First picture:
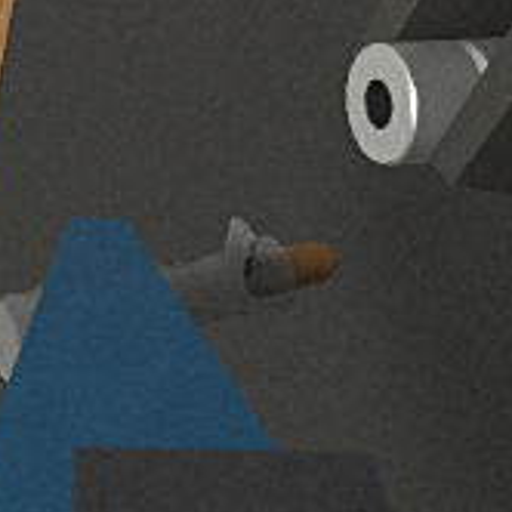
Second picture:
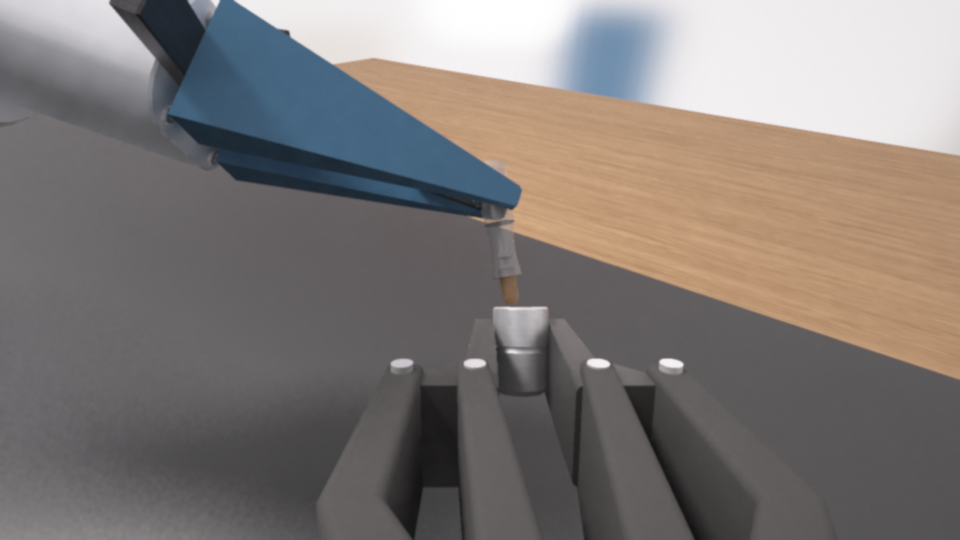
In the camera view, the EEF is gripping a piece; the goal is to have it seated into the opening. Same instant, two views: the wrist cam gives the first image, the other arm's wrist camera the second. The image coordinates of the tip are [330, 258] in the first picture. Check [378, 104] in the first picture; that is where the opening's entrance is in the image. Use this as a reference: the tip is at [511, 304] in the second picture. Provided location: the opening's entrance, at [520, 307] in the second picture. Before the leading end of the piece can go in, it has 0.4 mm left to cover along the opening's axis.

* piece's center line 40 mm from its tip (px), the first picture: [69, 325]
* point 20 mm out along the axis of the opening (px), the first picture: [236, 112]
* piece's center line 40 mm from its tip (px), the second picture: [493, 190]
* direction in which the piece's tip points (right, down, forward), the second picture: [0.15, 0.99, -0.08]
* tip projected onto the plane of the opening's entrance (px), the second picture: [511, 305]
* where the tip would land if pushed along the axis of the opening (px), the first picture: [333, 257]

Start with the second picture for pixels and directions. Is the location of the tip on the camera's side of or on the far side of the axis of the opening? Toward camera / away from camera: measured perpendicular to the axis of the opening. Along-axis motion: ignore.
far side

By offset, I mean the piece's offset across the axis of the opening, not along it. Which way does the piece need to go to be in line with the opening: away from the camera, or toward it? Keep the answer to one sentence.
It needs to go toward the camera.

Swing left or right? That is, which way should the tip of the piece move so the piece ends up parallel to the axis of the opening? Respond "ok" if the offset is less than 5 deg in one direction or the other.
left

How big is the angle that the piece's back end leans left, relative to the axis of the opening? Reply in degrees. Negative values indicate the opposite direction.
9

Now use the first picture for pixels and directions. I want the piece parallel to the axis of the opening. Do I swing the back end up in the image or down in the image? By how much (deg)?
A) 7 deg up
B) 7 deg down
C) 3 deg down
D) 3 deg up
A
